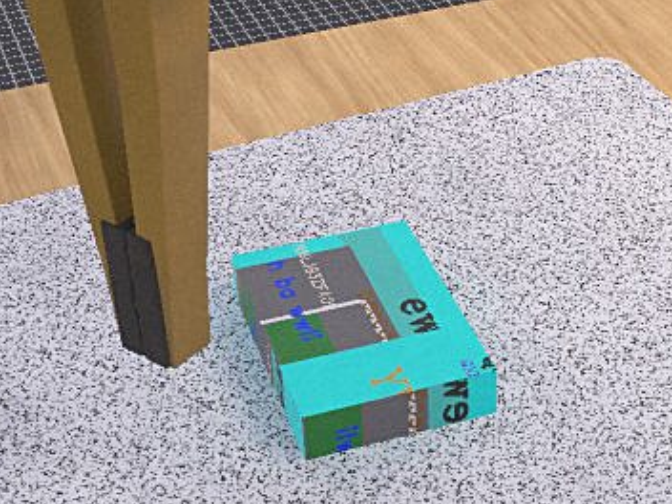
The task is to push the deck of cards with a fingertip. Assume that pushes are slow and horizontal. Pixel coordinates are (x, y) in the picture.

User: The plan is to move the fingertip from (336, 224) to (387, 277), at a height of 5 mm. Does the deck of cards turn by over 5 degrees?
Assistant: Yes.
